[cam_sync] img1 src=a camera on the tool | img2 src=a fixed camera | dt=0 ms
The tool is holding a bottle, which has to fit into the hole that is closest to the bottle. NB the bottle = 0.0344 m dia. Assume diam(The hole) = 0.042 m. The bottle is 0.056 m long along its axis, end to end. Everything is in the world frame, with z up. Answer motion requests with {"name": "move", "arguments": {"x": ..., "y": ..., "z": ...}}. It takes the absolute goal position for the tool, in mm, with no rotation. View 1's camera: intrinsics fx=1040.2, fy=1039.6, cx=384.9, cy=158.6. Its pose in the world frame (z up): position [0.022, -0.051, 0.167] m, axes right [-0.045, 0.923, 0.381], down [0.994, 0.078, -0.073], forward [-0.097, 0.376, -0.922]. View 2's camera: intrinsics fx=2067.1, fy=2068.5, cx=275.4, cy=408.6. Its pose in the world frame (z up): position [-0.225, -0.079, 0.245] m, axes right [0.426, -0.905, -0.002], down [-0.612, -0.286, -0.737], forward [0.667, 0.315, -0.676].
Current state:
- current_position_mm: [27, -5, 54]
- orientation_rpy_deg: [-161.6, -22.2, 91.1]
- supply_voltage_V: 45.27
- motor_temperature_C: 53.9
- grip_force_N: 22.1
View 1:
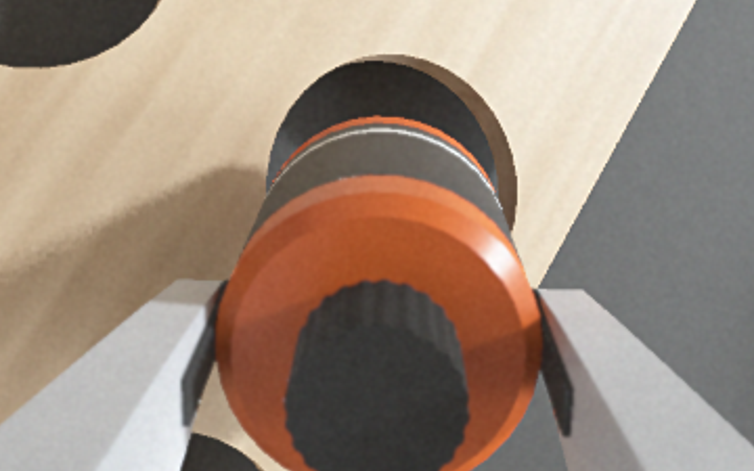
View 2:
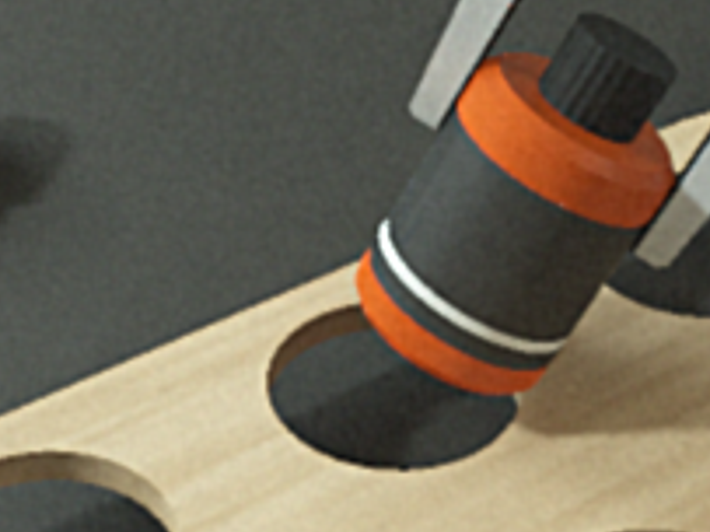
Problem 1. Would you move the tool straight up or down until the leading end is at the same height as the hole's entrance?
{"name": "move", "arguments": {"x": 27, "y": -5, "z": 47}}
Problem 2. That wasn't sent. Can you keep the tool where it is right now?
{"name": "move", "arguments": {"x": 27, "y": -5, "z": 54}}
